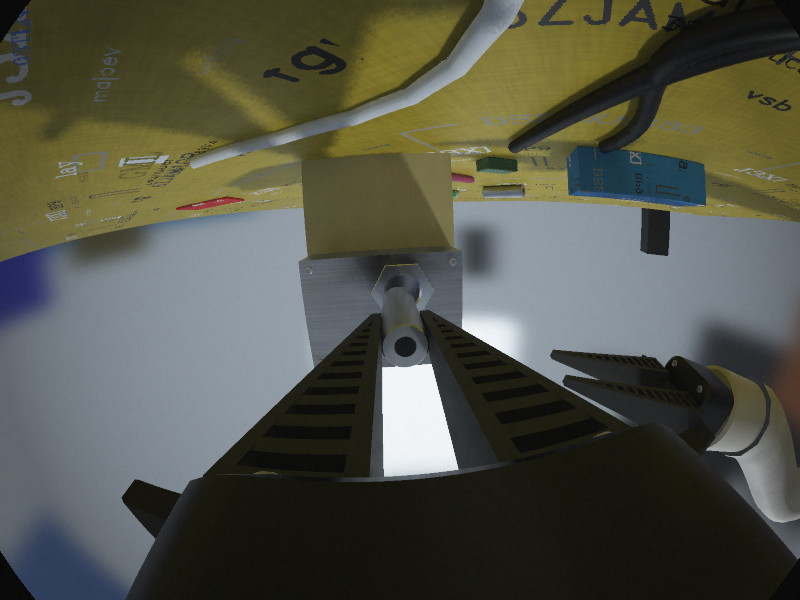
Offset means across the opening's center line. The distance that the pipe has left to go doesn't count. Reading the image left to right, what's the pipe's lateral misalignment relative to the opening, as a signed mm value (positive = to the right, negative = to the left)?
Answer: -3.5 mm
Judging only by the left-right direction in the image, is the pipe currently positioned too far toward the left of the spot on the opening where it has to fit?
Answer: Yes
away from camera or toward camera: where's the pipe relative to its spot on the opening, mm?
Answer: away from camera, 3.5 mm
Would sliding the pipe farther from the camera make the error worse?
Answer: Yes
